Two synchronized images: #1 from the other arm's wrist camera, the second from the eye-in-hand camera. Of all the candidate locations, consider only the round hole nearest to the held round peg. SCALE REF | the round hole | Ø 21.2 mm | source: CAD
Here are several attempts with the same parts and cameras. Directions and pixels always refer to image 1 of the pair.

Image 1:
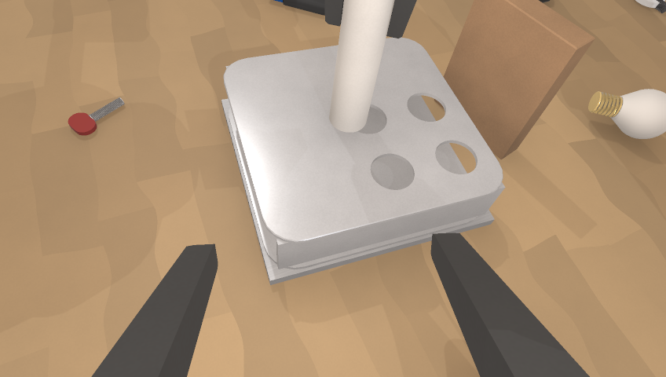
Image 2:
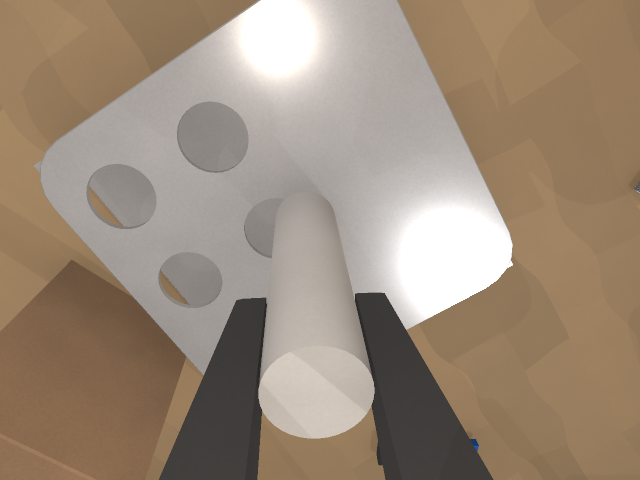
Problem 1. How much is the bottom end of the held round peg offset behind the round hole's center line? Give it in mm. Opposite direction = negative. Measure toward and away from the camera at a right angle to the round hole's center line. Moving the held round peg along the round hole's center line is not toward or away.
-3

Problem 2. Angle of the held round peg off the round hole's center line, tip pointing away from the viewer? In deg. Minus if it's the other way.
0
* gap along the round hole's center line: 0 mm

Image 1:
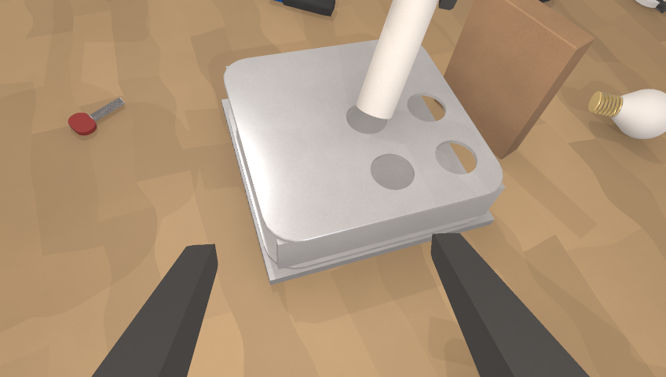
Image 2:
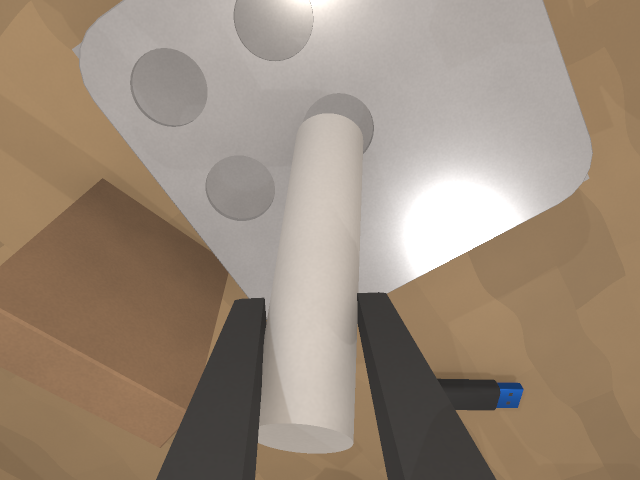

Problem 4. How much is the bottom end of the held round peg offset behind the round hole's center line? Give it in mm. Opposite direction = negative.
+2

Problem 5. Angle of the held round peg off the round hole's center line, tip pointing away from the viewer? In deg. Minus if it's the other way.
-28
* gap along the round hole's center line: 5 mm

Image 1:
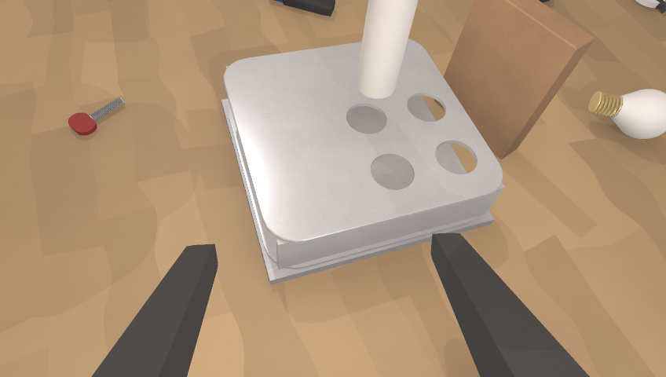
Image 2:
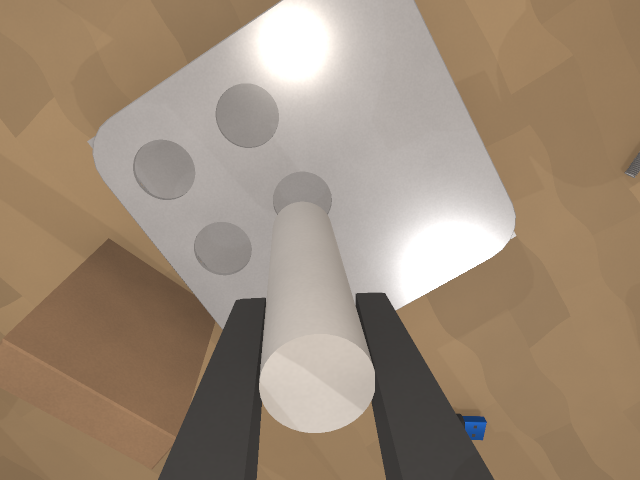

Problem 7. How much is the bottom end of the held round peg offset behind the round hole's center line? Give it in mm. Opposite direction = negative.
+5

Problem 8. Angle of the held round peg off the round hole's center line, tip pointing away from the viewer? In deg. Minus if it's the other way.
+1
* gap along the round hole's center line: 19 mm

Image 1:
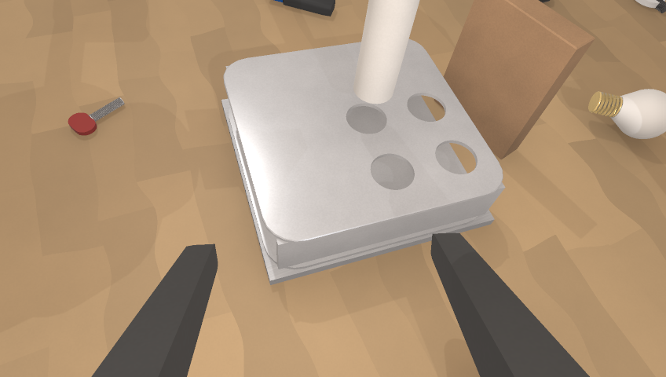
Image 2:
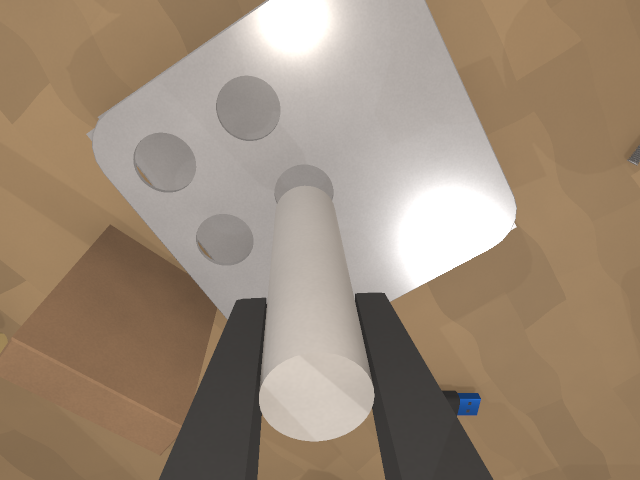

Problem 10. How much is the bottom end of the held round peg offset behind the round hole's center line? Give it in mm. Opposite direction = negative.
0

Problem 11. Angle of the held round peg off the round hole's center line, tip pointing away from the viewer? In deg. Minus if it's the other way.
0
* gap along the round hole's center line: 20 mm

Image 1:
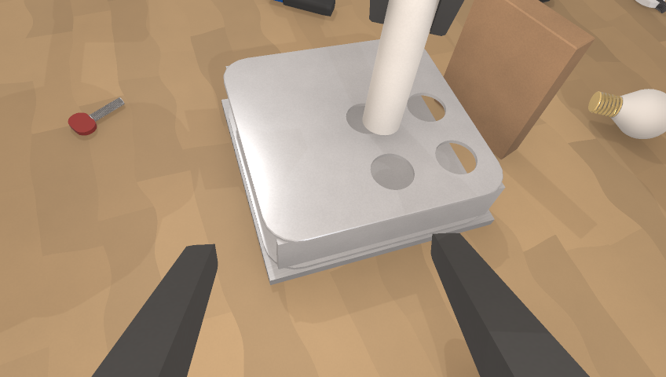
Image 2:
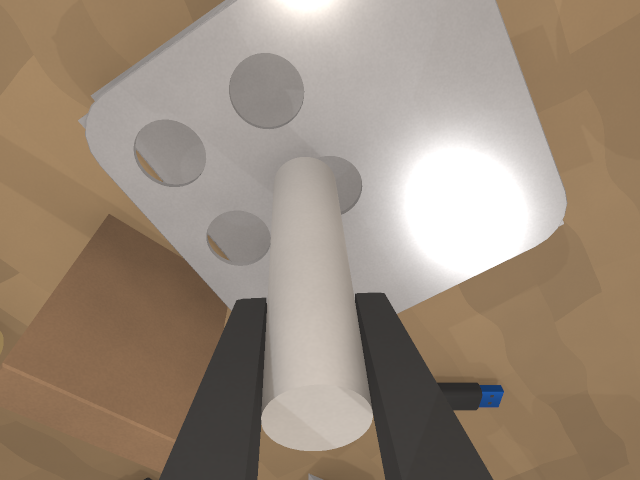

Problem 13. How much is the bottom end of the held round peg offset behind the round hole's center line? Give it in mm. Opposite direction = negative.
-2

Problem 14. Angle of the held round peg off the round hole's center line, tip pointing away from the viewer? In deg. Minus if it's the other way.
-5
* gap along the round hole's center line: 2 mm
